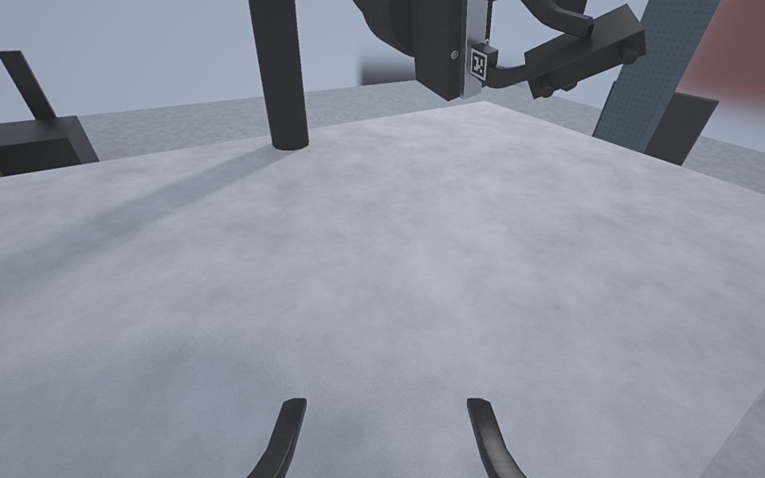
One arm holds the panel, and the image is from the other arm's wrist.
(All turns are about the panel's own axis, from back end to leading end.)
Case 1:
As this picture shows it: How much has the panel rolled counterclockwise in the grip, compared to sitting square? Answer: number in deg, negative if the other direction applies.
25
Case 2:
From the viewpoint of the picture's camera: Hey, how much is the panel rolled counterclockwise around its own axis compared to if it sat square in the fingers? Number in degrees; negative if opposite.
25
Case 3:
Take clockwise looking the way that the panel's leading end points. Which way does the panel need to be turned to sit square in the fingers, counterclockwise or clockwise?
counterclockwise
